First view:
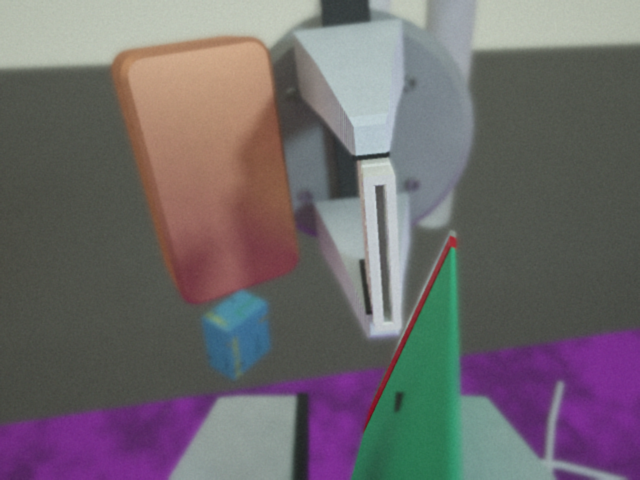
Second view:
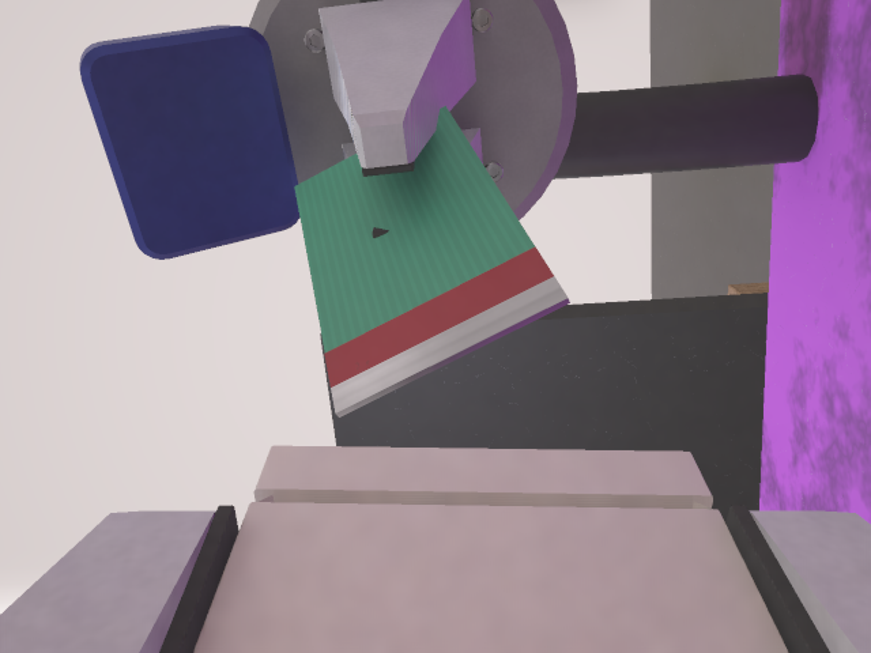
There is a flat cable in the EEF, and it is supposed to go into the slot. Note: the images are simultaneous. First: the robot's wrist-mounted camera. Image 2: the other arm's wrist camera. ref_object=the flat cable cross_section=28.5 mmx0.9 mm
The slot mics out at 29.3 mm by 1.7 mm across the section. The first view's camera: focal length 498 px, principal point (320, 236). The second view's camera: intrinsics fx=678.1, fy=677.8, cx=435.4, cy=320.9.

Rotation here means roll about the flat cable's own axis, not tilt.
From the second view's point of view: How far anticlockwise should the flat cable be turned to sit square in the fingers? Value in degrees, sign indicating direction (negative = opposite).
-20.5
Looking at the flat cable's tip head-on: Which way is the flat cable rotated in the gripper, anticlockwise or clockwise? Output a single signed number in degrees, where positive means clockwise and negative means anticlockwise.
-20.5
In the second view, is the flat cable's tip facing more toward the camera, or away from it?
toward
